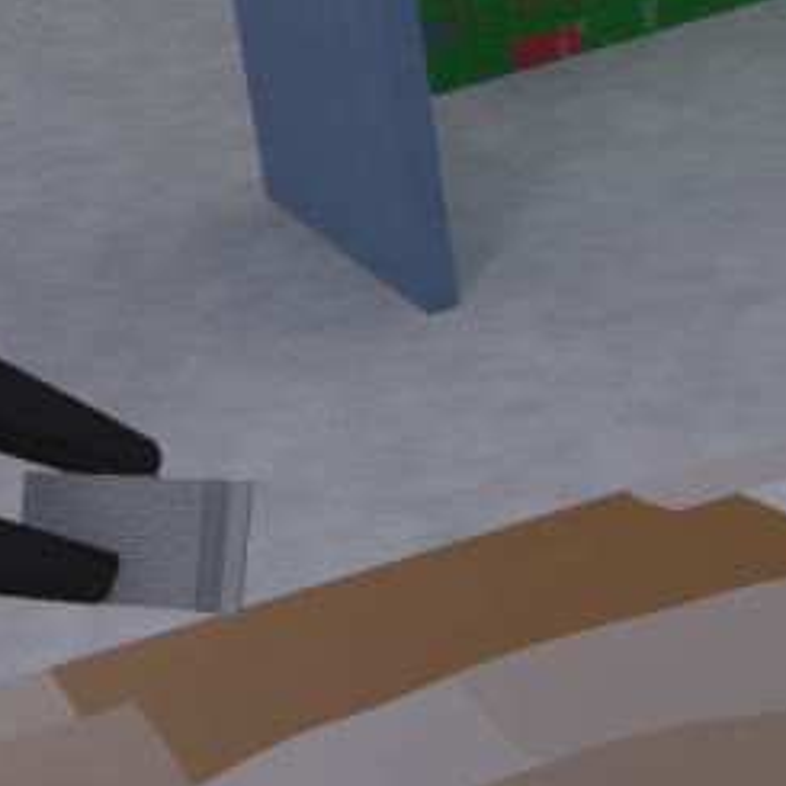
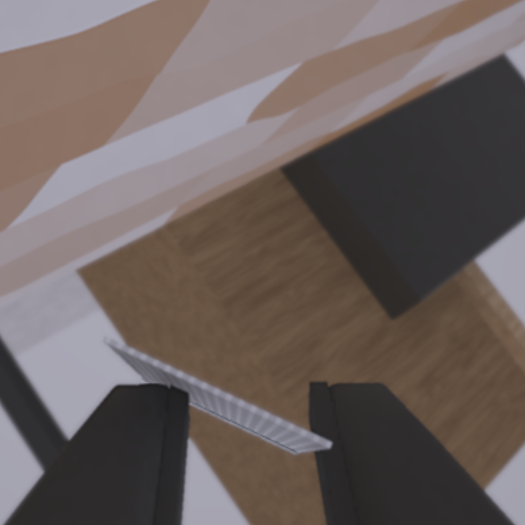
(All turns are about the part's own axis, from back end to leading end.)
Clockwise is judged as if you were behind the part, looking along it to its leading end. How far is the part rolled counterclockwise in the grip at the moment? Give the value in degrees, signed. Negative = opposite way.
-25
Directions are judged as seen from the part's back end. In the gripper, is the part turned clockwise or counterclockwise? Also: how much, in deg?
clockwise, 25°
